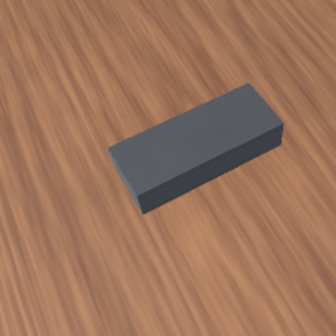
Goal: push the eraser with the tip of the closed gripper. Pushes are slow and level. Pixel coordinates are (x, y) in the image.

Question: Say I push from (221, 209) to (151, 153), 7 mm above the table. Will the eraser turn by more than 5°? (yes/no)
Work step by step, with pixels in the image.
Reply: In the image, it goes mostly left.
The center of mass is at (198, 146).
The push's line passes below the center of mass.
Pushing left, below the center of mass, turns it clockwise.
Answer: yes
